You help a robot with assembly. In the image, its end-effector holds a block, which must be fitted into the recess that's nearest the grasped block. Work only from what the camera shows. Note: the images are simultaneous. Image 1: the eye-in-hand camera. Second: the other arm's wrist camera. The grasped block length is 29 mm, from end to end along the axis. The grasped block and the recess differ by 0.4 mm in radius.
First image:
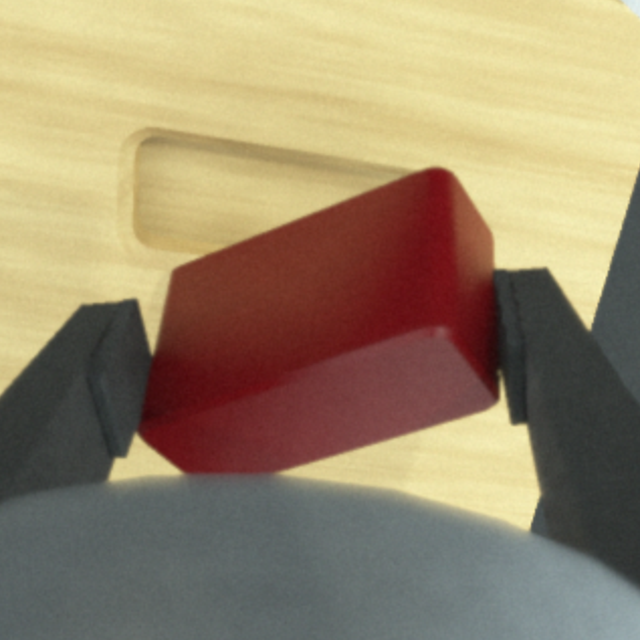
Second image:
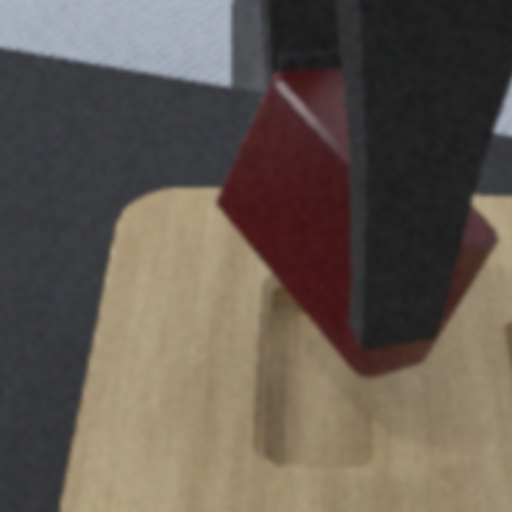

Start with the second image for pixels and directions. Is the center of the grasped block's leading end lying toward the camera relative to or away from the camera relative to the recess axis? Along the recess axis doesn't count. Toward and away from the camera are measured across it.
away

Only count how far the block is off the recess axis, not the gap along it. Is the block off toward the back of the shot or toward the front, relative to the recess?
Toward the back

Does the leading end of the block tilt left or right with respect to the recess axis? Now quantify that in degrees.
left, 21 degrees

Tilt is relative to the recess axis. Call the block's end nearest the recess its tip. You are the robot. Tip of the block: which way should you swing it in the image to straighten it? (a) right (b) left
a

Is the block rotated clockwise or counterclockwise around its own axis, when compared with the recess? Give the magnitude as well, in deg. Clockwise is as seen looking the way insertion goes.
counterclockwise, 38 degrees

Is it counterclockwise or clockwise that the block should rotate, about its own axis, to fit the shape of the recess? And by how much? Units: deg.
clockwise, 38 degrees

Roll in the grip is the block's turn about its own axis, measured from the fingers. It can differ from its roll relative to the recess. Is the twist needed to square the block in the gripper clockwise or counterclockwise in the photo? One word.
clockwise

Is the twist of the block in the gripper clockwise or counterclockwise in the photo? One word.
counterclockwise

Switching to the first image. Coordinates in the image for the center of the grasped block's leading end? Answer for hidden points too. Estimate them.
(329, 256)

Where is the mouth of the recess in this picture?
(288, 219)

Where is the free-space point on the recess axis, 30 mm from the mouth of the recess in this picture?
(277, 309)

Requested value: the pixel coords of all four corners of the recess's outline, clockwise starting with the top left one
(133, 136), (449, 187), (427, 293), (129, 250)

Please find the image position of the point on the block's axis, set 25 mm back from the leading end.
(316, 393)

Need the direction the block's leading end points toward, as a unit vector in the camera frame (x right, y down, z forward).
[-0.01, -0.80, 0.60]

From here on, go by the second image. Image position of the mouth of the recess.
(319, 360)

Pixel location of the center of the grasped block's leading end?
(317, 280)

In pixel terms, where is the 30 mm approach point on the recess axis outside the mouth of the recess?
(325, 226)

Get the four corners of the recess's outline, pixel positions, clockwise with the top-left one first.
(272, 275), (367, 278), (375, 459), (263, 457)

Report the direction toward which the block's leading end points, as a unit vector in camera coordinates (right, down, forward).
[-0.40, 0.75, 0.52]

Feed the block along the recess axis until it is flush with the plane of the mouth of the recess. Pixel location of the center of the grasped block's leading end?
(314, 336)

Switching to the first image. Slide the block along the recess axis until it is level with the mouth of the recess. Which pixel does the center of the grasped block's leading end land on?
(330, 220)
